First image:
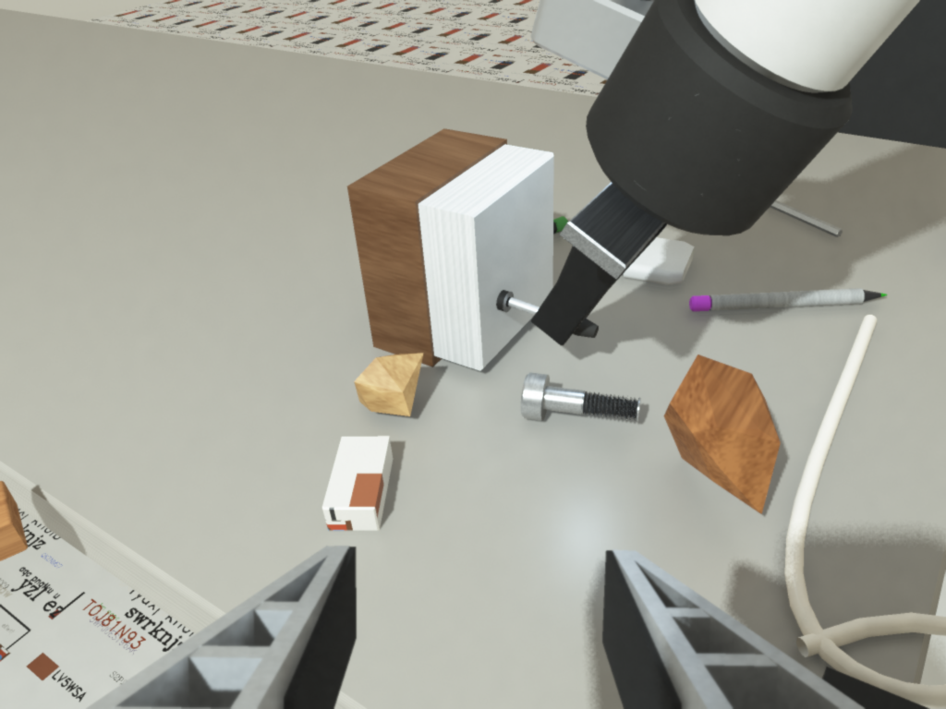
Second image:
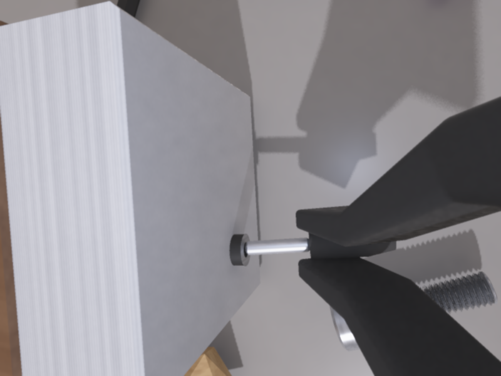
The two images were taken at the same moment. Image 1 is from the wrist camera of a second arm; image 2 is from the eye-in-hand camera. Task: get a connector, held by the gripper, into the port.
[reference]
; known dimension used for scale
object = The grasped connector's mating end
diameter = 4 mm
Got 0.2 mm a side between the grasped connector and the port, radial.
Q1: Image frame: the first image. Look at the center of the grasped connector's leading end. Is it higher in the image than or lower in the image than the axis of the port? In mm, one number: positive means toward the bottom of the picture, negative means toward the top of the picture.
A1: -0.4

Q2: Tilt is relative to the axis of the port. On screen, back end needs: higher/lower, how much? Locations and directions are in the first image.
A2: Higher, 4°

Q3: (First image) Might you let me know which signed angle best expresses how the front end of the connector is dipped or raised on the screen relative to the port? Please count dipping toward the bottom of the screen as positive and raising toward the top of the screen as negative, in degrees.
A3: -4°

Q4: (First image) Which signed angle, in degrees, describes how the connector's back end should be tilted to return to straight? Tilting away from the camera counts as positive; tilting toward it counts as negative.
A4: -6°

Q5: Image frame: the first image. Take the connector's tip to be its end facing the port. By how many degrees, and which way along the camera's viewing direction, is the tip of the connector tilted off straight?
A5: 6° toward the camera
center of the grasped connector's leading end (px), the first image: (509, 301)
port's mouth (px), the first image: (508, 301)
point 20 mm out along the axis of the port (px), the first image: (549, 313)
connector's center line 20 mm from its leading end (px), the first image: (551, 316)
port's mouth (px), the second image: (245, 249)
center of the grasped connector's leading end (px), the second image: (246, 248)
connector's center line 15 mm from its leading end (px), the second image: (298, 245)
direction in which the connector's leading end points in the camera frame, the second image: [-0.98, 0.09, 0.18]
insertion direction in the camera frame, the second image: [-0.96, 0.04, 0.29]
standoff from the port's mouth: 0.3 mm
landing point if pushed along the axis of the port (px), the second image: (245, 248)
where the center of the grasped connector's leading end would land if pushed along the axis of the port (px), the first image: (508, 301)

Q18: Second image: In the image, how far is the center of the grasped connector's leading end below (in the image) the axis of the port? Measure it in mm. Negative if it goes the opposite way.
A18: -0.5
